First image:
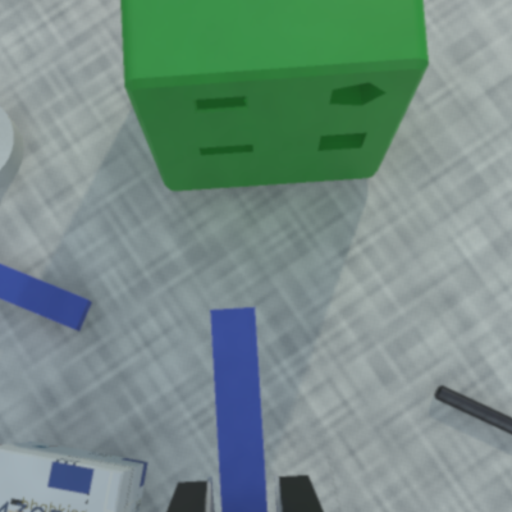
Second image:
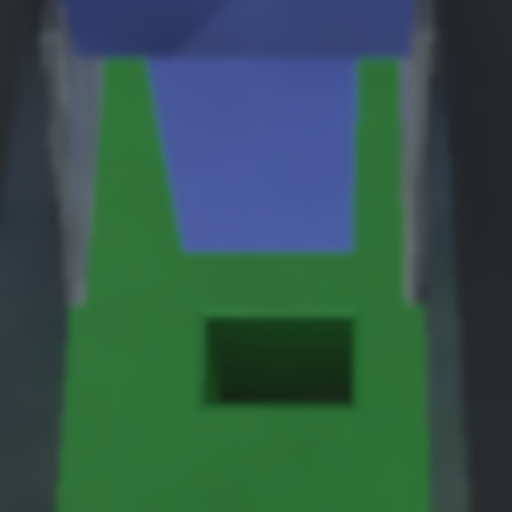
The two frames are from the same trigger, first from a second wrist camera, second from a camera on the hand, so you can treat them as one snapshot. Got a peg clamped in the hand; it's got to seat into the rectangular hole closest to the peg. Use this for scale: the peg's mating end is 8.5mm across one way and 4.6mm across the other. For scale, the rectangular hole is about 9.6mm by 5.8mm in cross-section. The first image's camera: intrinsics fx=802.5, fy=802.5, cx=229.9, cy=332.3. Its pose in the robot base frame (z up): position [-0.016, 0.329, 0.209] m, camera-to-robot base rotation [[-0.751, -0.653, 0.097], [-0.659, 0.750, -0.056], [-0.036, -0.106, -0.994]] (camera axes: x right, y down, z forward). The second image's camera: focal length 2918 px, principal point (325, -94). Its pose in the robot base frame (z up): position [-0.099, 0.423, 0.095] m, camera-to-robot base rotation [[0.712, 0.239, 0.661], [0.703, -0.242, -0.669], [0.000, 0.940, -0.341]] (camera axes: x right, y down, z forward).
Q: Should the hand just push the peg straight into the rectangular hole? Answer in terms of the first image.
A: Yes. It's lined up and straight, so push it straight in.
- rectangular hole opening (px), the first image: (221, 104)
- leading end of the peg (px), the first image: (232, 309)
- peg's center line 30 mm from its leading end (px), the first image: (242, 469)
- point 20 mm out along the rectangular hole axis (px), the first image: (226, 204)
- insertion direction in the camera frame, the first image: [-0.06, -0.99, 0.11]
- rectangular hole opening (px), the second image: (278, 358)
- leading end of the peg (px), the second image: (267, 208)
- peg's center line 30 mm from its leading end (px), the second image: (254, 32)
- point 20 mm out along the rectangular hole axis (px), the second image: (273, 291)
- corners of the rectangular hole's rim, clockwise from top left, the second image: (204, 313), (353, 313), (353, 403), (203, 403)
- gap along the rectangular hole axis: 40.6 mm
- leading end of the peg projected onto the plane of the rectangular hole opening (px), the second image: (279, 362)
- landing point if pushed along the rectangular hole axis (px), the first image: (220, 104)
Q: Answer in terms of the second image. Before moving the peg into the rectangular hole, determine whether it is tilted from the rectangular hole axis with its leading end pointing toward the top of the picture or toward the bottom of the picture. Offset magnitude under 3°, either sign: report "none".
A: none
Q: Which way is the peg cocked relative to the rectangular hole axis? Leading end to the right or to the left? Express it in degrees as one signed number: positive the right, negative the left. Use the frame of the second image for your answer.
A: 0
